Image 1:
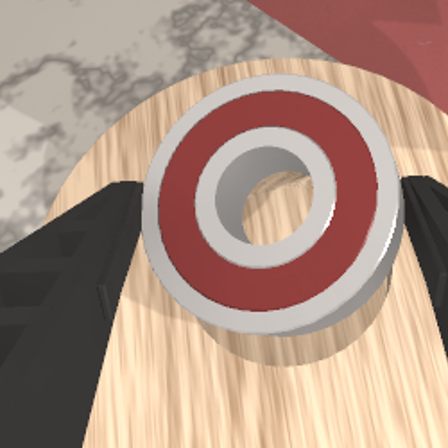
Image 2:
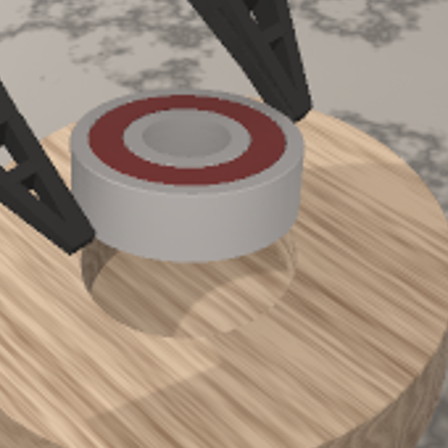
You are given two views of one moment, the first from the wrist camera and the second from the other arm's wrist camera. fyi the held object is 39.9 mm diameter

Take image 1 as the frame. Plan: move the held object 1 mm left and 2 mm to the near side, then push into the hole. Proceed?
Not yet. Swing the held object's back end 12° right and 5° to the far side, pivoting on its lower end. Then make that move, and guide it straight in.
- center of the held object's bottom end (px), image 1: x=285, y=213
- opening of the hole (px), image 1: x=287, y=256
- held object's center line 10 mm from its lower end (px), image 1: x=268, y=198
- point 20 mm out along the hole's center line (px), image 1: x=278, y=218
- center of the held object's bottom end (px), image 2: x=185, y=199
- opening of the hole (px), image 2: x=187, y=254
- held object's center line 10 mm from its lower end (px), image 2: x=186, y=148
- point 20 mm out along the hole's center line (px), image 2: x=180, y=174
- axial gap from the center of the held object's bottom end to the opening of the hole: 16 mm
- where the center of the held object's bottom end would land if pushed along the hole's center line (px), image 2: x=190, y=263
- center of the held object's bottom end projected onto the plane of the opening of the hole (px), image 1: x=291, y=245
